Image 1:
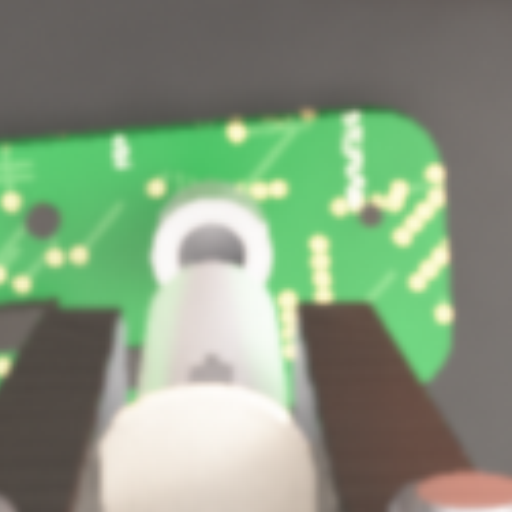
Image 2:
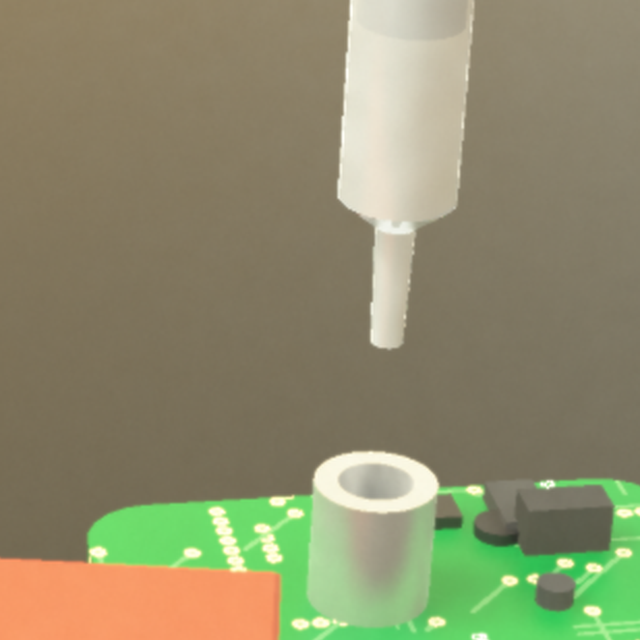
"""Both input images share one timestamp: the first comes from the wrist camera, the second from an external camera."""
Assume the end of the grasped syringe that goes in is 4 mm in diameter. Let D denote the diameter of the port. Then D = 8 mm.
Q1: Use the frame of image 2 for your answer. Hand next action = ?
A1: It's lined up and straight, so guide it straight in.
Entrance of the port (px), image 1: (212, 257)
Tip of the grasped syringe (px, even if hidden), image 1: (212, 287)
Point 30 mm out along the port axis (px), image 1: (212, 319)
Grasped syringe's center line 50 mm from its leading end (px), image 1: (212, 432)
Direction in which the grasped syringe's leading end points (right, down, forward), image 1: [-0.01, -0.26, 0.97]
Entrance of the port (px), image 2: (376, 481)
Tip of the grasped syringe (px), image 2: (386, 341)
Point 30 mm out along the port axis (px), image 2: (396, 214)
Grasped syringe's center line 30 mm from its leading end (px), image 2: (408, 59)
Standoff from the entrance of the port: 16.1 mm
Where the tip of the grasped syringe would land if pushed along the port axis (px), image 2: (376, 481)
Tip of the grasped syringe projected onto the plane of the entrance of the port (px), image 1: (212, 257)
